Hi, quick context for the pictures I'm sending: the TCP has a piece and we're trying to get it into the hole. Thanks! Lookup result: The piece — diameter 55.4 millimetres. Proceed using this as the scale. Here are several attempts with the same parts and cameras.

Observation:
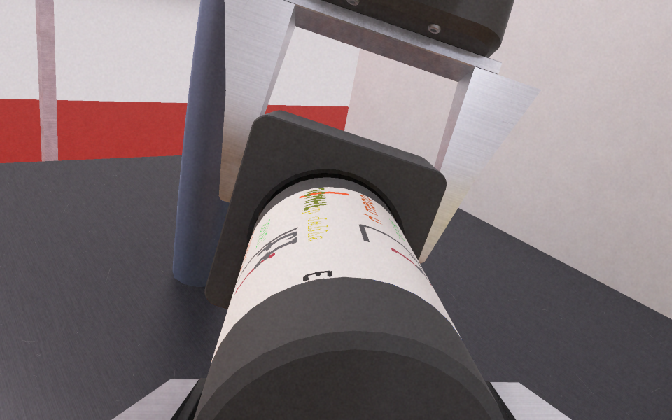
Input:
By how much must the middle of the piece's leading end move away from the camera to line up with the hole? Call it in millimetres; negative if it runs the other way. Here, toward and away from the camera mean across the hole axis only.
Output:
+0.4
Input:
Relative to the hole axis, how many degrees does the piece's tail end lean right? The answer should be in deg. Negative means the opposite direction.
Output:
+4.2
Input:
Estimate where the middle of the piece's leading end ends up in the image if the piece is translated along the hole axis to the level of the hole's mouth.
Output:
[326, 246]
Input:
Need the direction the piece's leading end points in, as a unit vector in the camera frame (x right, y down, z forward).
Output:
[-0.05, -0.28, 0.96]

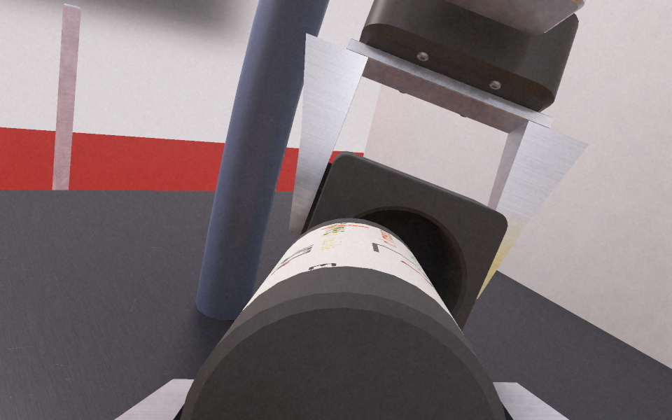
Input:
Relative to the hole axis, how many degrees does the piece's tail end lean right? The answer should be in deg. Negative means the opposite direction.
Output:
-0.3
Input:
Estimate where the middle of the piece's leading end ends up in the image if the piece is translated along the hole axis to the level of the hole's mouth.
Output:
[348, 279]
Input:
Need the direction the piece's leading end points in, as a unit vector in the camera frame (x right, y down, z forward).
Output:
[0.04, -0.10, 0.99]

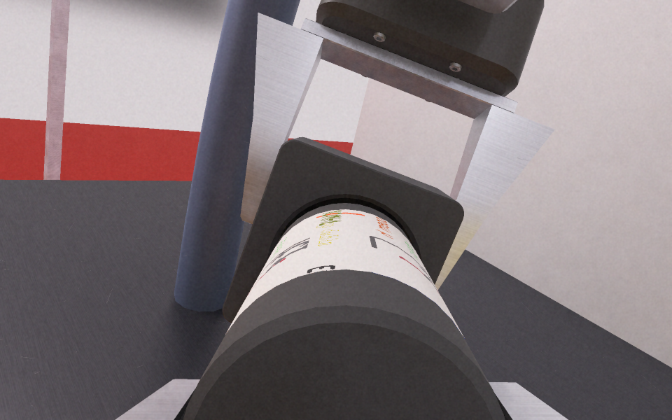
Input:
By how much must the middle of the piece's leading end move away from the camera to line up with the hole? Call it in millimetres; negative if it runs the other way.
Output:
0.0
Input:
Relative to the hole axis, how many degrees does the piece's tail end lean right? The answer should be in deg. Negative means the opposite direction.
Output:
0.0
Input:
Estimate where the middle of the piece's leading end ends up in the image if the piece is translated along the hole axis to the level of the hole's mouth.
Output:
[344, 271]
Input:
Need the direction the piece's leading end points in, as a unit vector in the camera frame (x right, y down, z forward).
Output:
[0.02, -0.16, 0.99]

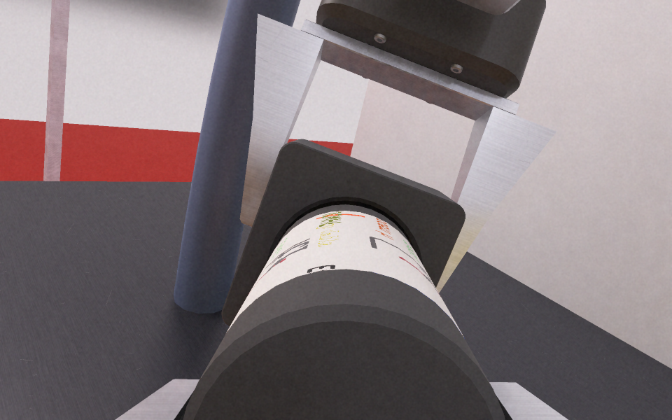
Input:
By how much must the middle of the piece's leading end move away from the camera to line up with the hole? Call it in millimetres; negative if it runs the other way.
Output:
+0.1
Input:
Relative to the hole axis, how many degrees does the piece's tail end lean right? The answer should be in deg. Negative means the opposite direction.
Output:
0.0
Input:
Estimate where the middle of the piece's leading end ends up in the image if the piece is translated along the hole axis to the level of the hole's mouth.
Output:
[344, 274]
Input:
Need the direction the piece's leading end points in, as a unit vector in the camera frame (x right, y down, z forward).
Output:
[0.02, -0.16, 0.99]
